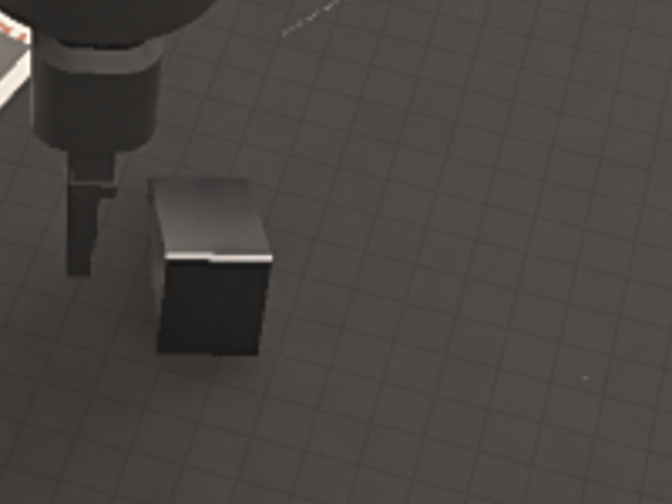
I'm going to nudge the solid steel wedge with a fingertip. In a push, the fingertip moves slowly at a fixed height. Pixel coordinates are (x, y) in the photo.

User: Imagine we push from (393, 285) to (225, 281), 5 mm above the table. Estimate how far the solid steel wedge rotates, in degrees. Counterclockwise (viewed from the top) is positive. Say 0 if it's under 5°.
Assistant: 0
